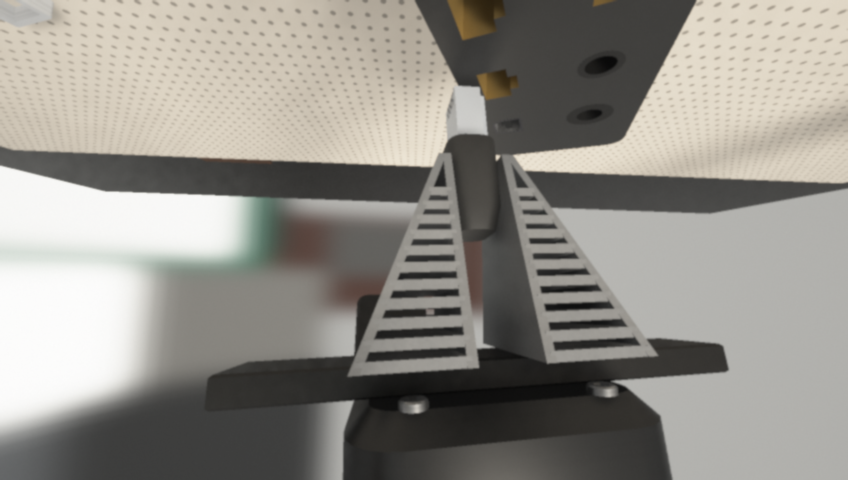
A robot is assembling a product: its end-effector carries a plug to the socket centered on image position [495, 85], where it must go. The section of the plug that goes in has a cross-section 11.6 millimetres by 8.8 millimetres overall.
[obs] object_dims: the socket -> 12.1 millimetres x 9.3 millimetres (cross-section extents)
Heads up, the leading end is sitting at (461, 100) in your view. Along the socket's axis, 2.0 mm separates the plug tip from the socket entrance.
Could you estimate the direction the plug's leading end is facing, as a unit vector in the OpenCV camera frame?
[-0.04, -0.97, 0.22]

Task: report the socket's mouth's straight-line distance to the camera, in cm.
9.3 cm

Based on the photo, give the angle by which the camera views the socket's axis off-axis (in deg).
59

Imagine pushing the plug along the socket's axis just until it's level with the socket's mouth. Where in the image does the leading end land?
(461, 93)

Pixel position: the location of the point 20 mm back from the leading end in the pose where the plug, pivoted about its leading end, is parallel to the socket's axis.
(460, 172)

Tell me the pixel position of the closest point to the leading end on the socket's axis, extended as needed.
(495, 93)

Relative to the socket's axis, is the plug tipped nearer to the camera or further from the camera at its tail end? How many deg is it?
7° nearer

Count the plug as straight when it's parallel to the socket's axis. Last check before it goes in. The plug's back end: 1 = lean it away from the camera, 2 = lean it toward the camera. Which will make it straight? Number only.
1

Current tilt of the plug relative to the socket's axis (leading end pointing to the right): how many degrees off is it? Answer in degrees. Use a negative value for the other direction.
-5

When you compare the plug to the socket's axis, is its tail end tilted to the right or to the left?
Right

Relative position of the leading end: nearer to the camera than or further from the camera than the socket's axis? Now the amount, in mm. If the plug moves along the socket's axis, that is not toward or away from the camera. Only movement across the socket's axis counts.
3 mm further

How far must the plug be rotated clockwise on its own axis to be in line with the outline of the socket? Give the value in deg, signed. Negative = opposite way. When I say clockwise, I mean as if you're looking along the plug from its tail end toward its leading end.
-30

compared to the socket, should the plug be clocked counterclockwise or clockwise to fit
counterclockwise

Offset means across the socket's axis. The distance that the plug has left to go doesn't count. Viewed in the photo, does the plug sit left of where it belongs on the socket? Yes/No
Yes

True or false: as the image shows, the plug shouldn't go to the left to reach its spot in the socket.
True
